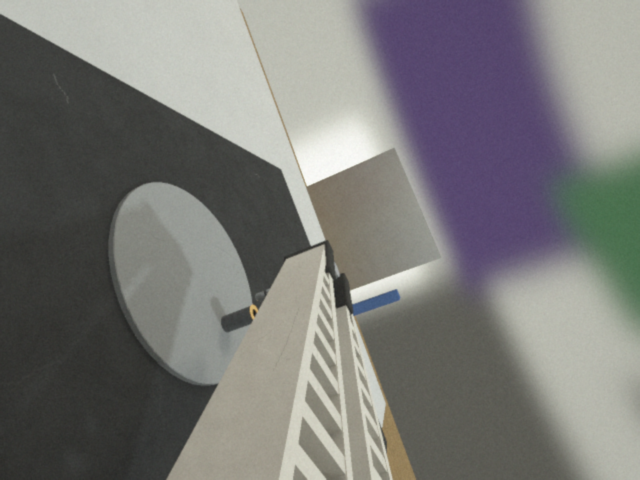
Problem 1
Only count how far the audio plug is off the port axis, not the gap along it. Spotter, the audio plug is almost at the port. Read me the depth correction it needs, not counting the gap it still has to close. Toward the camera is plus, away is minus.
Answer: -13.3 mm

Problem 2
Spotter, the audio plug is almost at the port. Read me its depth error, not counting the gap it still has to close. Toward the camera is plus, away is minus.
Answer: +13.3 mm

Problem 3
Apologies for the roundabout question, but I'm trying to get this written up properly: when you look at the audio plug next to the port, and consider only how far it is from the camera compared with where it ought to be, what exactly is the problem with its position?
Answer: It's too close to the camera

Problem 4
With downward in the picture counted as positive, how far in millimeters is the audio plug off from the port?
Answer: -5.7 mm
